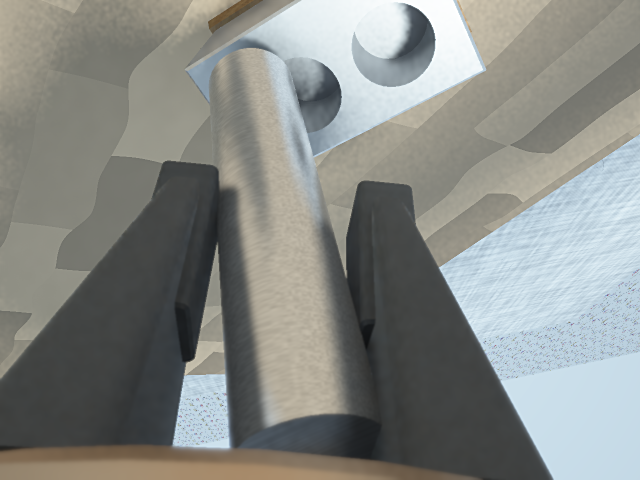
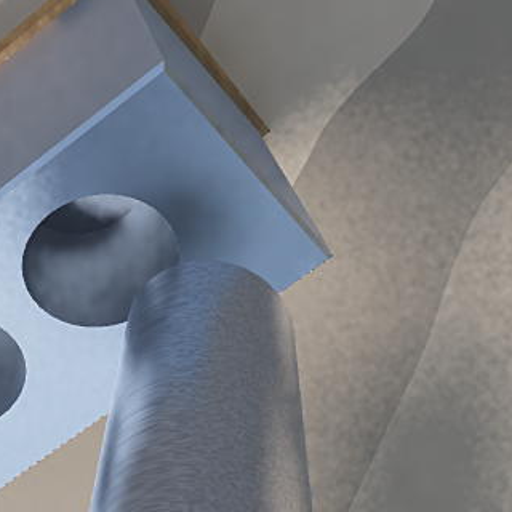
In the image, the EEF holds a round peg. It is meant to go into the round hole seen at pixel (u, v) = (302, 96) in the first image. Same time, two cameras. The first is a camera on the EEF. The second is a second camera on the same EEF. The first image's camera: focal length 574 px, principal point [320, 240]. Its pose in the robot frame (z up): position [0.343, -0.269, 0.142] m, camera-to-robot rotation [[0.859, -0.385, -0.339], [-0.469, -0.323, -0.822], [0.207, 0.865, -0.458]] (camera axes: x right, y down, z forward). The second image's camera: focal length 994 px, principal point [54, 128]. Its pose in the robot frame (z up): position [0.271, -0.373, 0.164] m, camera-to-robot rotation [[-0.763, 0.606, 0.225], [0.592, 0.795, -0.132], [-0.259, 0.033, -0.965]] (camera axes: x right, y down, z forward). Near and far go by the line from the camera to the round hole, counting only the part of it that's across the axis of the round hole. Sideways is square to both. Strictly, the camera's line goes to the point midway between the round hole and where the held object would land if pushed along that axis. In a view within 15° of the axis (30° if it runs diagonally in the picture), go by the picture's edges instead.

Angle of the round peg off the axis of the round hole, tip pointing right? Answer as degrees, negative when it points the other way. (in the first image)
-16
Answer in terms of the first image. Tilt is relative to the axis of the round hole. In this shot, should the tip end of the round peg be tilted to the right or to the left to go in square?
It should be tilted to the right.
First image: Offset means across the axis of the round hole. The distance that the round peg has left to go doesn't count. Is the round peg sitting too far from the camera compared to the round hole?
No
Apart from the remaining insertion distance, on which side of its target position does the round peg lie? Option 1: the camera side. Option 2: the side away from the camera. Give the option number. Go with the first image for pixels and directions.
1
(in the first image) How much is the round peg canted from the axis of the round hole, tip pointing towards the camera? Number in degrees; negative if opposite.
4
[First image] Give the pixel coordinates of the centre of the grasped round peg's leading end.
[251, 88]
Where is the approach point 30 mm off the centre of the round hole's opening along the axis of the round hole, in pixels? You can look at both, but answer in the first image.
[288, 149]
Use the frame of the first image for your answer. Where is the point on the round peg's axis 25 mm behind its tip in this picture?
[261, 150]
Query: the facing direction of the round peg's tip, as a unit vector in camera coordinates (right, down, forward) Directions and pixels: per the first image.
[-0.17, -0.69, 0.71]
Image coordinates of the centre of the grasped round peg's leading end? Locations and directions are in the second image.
[209, 334]
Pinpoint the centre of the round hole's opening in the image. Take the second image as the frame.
[100, 263]
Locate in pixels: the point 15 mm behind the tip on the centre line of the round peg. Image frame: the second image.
[205, 410]
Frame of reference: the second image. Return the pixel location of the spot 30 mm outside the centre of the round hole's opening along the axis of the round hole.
[141, 438]
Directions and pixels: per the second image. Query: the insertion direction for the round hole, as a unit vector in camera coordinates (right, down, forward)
[-0.09, -0.44, 0.89]
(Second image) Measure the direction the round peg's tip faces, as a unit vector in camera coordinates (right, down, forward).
[0.17, -0.33, 0.93]
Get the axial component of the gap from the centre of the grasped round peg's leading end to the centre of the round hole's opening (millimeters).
10.2
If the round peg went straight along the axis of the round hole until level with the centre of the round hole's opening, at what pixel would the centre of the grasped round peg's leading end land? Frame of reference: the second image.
[190, 283]
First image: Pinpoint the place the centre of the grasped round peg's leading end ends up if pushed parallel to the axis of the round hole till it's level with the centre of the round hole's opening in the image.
[258, 73]
